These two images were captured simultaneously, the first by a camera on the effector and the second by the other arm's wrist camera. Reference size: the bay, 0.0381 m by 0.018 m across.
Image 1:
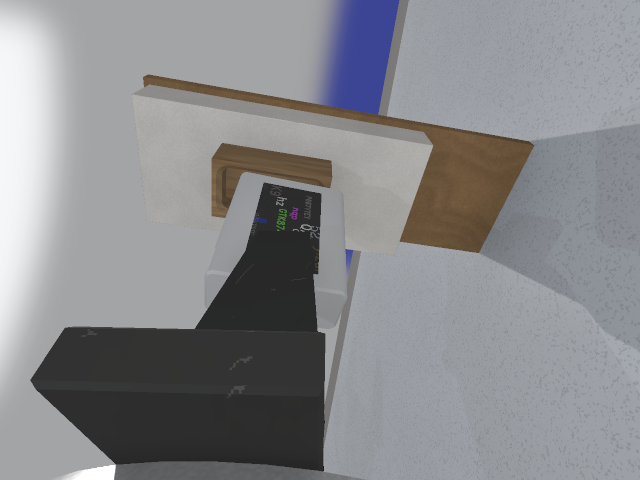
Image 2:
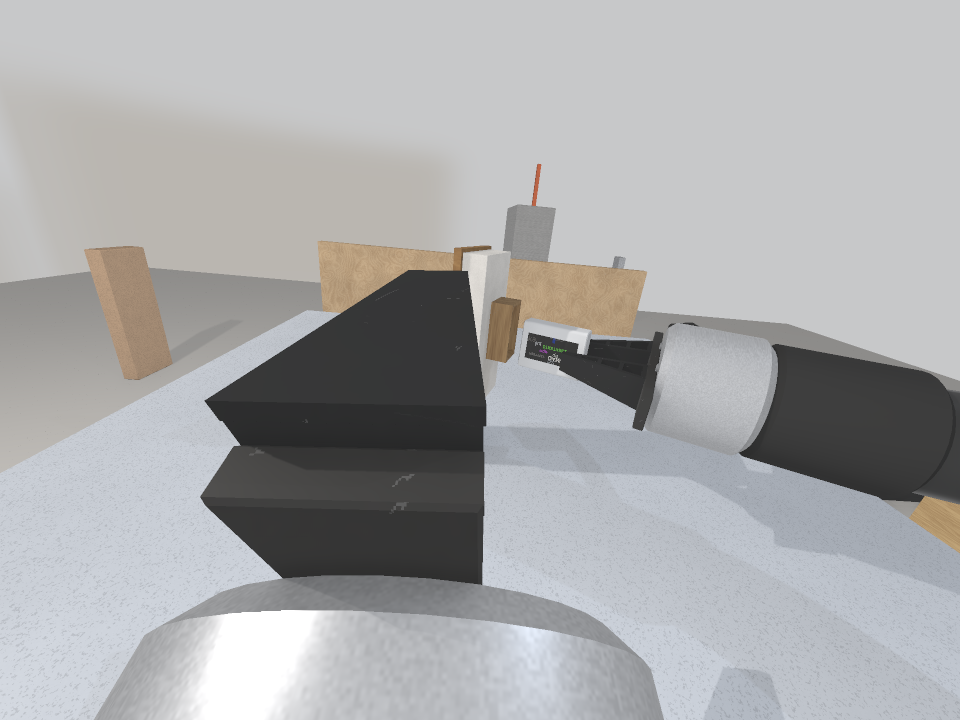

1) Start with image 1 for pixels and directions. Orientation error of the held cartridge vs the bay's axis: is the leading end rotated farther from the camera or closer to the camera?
closer
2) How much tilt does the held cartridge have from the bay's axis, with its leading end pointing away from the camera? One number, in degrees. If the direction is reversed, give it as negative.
-7
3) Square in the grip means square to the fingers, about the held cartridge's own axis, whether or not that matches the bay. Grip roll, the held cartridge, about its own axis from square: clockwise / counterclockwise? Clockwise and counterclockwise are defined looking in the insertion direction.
clockwise
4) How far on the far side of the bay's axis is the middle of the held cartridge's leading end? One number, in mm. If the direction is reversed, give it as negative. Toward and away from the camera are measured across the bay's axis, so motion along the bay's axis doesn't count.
-5.7
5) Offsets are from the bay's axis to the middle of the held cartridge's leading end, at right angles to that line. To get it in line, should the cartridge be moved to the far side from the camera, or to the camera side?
To the far side from the camera, 5.7 mm.
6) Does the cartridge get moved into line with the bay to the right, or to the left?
left
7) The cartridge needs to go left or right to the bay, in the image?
Left
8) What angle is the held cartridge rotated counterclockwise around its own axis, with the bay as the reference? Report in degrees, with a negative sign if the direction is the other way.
-3
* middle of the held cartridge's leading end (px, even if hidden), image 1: (290, 199)
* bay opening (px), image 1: (269, 197)
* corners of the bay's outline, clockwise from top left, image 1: (221, 168), (321, 184), (314, 223), (220, 210)
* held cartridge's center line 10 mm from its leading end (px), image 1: (287, 216)
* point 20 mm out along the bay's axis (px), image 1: (262, 224)
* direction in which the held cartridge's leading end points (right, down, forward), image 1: [0.03, -0.66, 0.75]
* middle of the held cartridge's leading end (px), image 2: (524, 341)
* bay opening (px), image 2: (513, 331)
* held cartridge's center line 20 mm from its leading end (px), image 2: (548, 347)
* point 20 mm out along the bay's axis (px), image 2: (538, 336)
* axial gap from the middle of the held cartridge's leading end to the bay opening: 8.4 mm
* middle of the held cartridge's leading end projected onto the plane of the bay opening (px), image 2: (514, 339)
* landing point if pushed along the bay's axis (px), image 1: (292, 189)
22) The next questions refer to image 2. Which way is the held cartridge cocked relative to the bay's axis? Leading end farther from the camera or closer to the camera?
farther
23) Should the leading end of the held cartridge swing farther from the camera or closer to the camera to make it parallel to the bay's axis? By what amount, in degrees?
6° closer
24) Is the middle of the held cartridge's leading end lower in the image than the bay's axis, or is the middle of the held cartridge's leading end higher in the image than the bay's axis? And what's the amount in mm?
6.2 mm lower
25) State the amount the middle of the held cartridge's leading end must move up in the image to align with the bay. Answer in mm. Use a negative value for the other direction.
6.2
